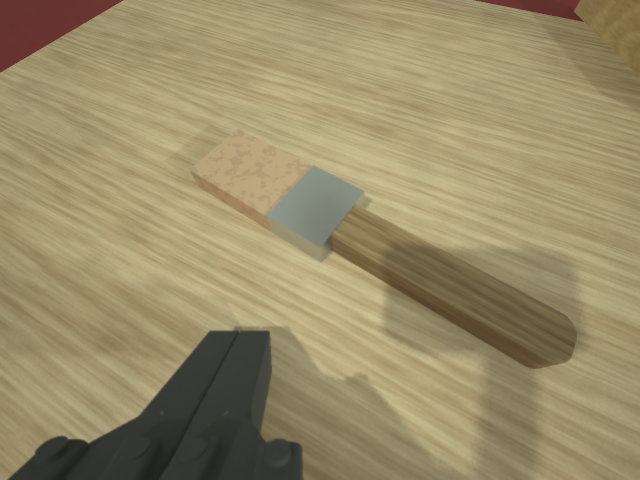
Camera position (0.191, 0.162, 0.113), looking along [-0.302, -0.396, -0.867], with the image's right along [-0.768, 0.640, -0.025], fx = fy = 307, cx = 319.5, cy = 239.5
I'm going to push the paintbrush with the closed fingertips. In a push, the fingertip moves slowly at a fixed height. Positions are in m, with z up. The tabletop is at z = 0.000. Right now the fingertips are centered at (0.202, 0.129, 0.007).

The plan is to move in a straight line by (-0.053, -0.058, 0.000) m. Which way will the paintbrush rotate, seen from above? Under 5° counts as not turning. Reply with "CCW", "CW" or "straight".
CW
